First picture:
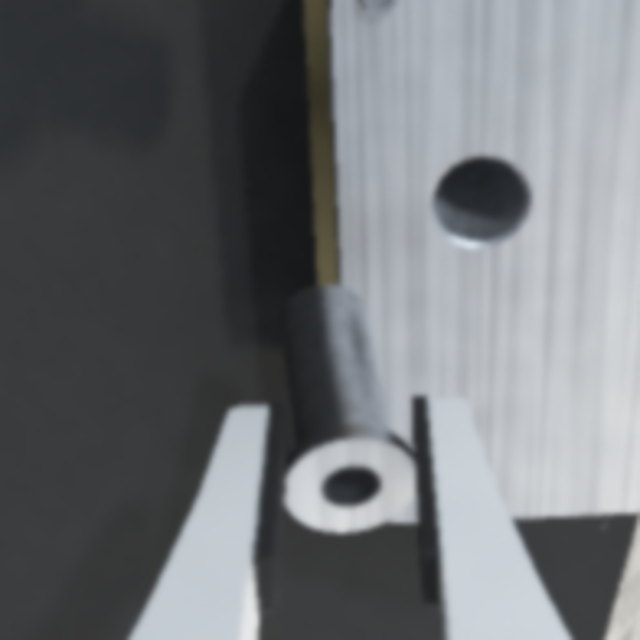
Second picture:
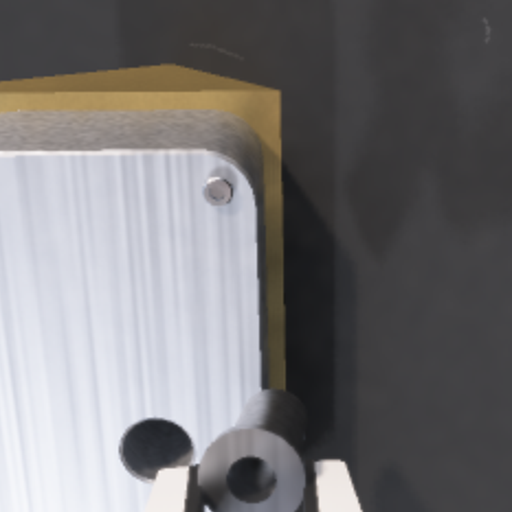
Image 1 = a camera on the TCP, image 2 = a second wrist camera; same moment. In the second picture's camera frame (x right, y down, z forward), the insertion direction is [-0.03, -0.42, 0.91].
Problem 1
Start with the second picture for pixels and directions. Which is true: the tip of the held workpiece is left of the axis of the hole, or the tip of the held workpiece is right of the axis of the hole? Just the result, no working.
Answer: right

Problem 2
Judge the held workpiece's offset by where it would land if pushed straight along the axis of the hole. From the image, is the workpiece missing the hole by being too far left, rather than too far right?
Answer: No

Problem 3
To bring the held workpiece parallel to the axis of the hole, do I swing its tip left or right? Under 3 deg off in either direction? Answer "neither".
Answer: left
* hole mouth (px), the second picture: [157, 451]

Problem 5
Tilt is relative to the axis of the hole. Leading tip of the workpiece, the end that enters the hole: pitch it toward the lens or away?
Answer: Toward the lens
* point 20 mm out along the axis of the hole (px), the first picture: [501, 288]
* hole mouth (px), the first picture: [480, 201]

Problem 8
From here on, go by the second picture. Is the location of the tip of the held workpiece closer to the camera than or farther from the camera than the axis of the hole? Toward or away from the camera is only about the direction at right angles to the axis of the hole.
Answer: closer
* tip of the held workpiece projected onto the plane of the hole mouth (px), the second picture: [275, 394]
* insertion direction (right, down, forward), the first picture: [-0.08, -0.50, 0.86]
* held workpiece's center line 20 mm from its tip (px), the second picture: [256, 467]
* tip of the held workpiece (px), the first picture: [323, 318]
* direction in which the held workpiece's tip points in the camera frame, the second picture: [0.07, -0.25, 0.97]
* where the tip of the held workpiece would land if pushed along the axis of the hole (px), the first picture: [323, 279]
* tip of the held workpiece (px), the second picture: [274, 421]
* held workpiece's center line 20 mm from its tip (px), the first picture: [345, 450]
